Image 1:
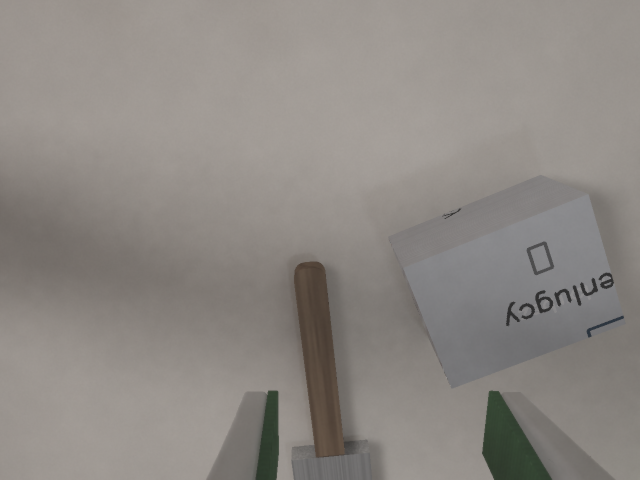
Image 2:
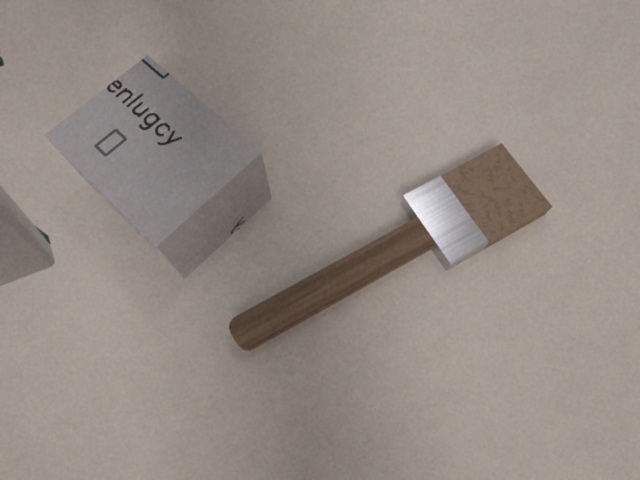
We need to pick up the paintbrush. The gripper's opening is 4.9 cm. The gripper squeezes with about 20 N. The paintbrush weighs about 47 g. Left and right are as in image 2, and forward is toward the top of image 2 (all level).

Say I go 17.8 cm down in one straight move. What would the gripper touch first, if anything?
The box
